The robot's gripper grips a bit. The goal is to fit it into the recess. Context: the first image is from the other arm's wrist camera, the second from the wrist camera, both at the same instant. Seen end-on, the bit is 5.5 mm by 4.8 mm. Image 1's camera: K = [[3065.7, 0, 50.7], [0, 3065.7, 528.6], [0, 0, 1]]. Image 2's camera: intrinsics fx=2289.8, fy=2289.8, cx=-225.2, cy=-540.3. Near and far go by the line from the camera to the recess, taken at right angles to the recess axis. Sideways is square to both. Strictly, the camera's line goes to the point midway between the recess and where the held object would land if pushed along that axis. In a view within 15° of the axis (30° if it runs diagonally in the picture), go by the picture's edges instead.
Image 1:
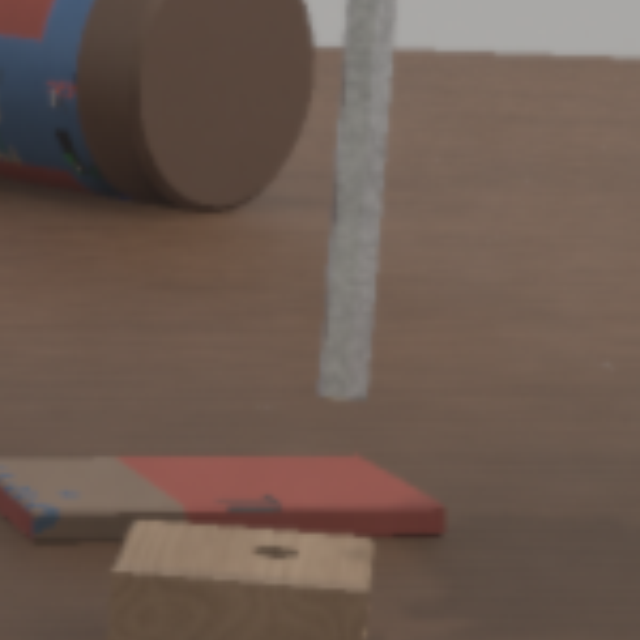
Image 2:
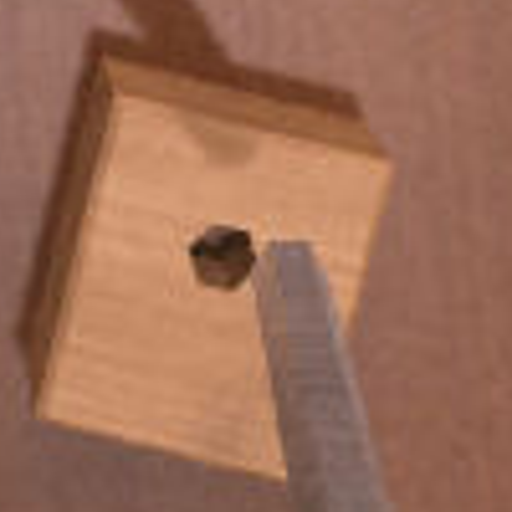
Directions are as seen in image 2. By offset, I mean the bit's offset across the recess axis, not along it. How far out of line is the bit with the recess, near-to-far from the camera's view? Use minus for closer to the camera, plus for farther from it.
-4.3 mm
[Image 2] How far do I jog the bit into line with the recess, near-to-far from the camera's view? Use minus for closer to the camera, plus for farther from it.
+4.3 mm
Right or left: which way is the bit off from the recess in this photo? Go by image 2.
It's off to the right.
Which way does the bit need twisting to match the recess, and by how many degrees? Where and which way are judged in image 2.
Clockwise, 13.4°
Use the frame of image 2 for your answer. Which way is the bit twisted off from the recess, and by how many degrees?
Counterclockwise, 13.4°
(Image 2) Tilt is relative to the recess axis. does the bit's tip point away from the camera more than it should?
yes
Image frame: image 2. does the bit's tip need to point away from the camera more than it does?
no
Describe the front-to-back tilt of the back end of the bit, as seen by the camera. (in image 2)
Leaning toward the camera
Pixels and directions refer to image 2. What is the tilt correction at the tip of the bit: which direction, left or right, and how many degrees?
Left, 4.5°
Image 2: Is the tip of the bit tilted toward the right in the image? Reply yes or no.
yes
